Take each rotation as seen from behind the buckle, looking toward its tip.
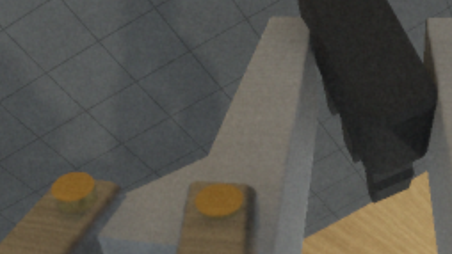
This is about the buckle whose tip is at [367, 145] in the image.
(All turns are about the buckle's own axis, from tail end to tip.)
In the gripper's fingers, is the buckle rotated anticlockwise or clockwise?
anticlockwise
